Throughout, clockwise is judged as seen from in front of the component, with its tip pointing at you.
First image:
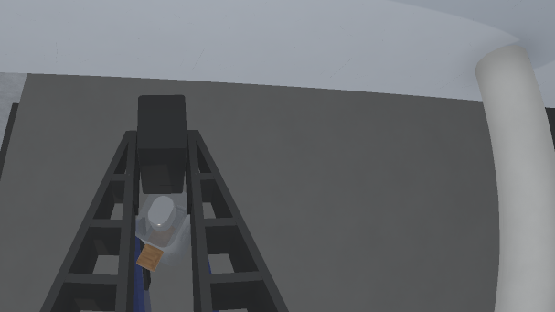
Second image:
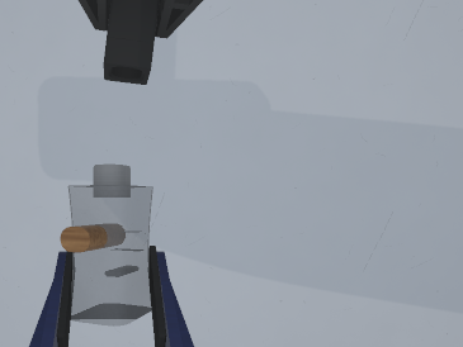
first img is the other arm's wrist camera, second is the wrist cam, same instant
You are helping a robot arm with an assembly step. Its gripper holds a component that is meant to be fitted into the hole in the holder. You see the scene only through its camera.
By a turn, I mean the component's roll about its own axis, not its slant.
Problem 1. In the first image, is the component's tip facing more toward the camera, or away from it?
Toward
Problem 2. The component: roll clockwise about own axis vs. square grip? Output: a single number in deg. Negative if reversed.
27
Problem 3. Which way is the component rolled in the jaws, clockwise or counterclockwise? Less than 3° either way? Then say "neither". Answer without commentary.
Clockwise
